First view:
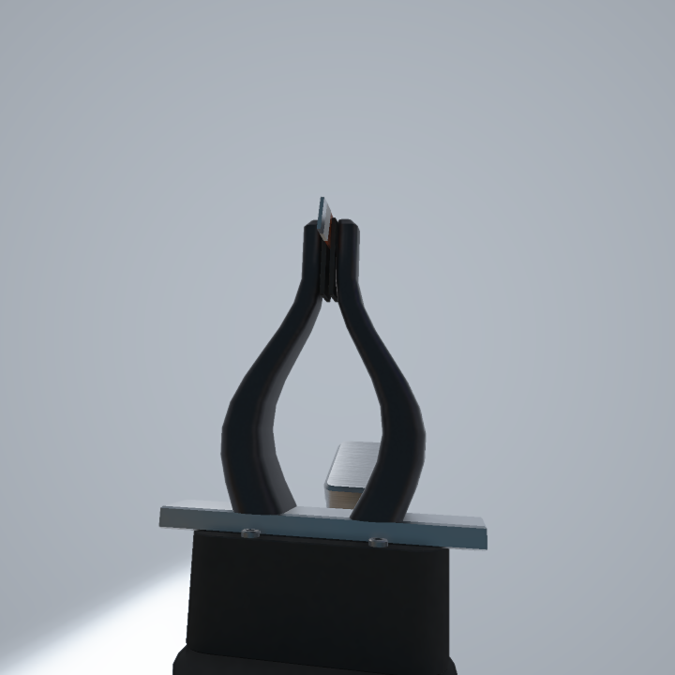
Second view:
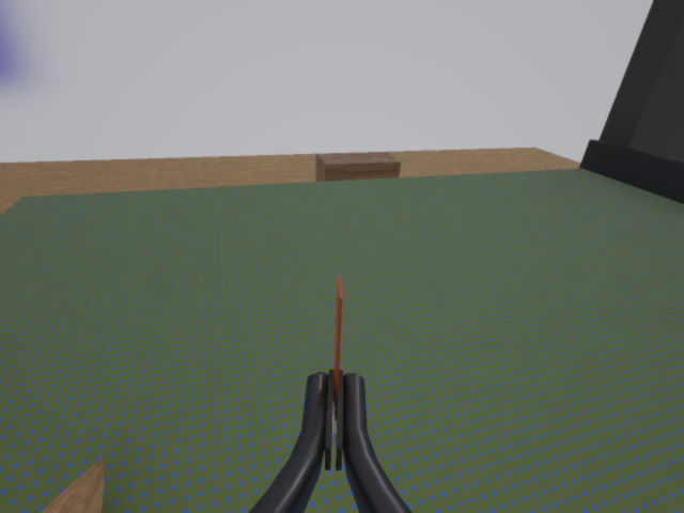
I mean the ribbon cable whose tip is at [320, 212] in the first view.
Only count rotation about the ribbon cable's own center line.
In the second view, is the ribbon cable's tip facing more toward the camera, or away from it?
away

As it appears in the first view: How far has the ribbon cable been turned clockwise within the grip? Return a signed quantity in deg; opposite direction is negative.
4

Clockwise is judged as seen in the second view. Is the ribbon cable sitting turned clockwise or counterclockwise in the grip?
counterclockwise

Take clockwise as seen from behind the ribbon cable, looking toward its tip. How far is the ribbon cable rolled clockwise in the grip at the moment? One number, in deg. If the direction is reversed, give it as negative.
-4

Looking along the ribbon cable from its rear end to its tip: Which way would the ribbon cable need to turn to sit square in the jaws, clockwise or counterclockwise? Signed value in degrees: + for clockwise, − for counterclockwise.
4
